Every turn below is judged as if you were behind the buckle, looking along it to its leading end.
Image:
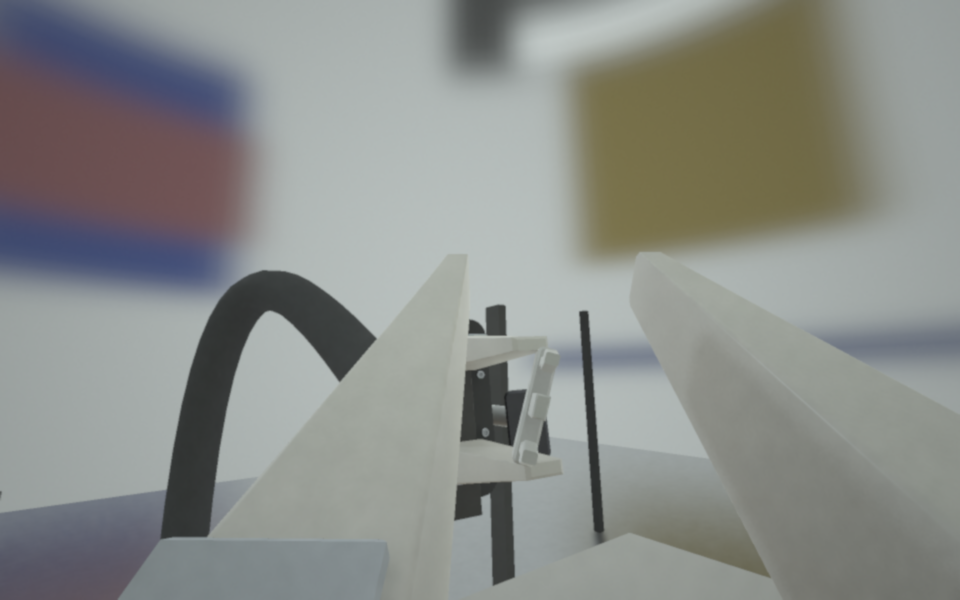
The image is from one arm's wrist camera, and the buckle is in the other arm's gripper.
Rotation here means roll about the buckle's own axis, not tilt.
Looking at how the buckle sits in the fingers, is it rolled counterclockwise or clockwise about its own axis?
counterclockwise
